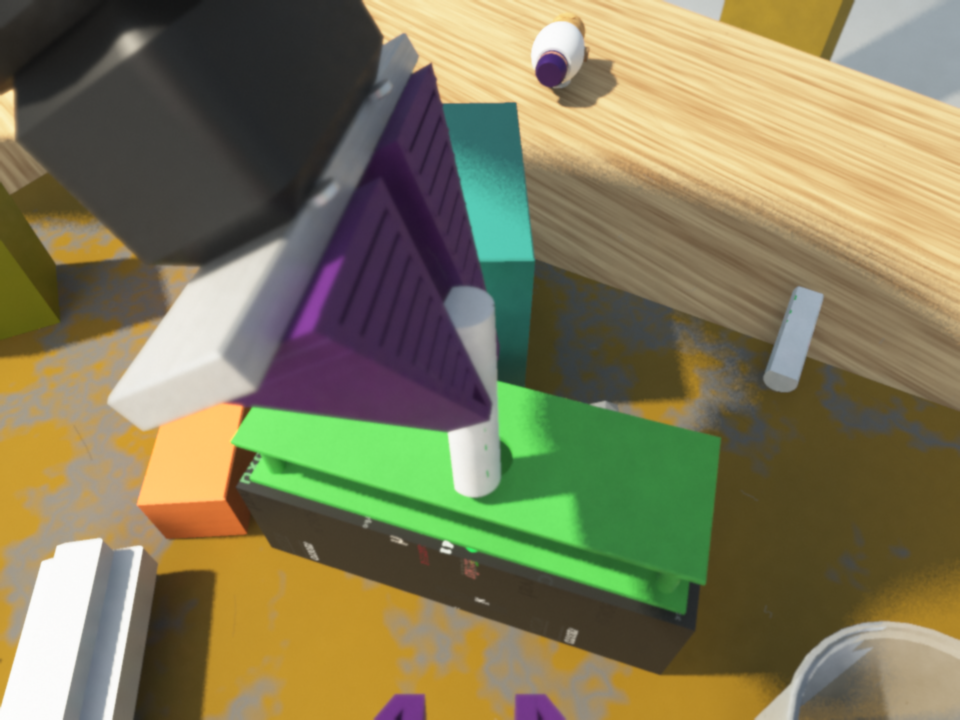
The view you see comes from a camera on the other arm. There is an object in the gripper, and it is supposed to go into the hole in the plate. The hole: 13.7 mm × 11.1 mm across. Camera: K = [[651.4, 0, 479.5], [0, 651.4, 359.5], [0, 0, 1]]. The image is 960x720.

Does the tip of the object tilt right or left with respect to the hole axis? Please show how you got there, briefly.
Tip at [475, 475]
50 mm back along its center line: [462, 313]
If it were straight, that would be at [473, 334]
The difference has a component of 11.6 px left
At about 5.53 px/mm, that's 11.6 / 5.53 = 2.1 mm
Its rear end leans asin(2.1 / 50) = 2° that way, so its tip points right
Answer: right

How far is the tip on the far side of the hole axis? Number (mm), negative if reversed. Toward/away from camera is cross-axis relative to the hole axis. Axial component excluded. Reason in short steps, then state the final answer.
Tip at [475, 475], hole at [485, 455]
Gap along the axis ≈ 3.6 mm
Pushed straight in, it lands at [475, 483]
Its miss has a component of 27.5 px toward the camera
Scale that way ≈ 3.57 px/mm
Offset = 27.5 / 3.57 = 7.7 mm
Answer: -7.7

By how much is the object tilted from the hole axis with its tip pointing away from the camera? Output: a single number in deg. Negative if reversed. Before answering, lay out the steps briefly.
Tip at [475, 475]
50 mm back along its center line: [462, 313]
If it were straight, that would be at [473, 334]
The difference has a component of 22.7 px away from the camera
At about 4.05 px/mm, that's 22.7 / 4.05 = 5.6 mm
Its rear end leans asin(5.6 / 50) = 6° that way, so its tip points toward the camera
Answer: -6

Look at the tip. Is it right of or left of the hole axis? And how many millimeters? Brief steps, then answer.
Tip at [475, 475], hole at [485, 455]
Gap along the axis ≈ 3.6 mm
Pushed straight in, it lands at [475, 483]
Its miss has a component of 10.4 px left
Scale that way ≈ 4.08 px/mm
Offset = 10.4 / 4.08 = 2.5 mm
Answer: 2.5 mm left
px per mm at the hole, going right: 4.0
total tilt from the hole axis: 7°
